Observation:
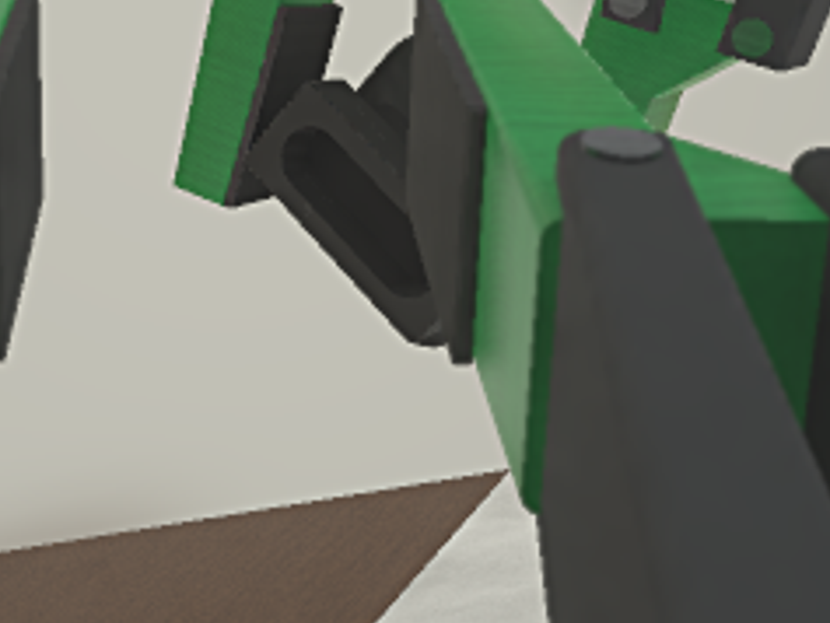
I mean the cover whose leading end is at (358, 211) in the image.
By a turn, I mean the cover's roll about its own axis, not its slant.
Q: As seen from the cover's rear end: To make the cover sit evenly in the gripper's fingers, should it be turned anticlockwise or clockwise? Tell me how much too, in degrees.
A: clockwise, 26°

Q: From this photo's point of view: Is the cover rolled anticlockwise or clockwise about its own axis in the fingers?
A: clockwise

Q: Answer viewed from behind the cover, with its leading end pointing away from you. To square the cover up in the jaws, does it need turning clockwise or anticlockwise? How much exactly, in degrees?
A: clockwise, 26°
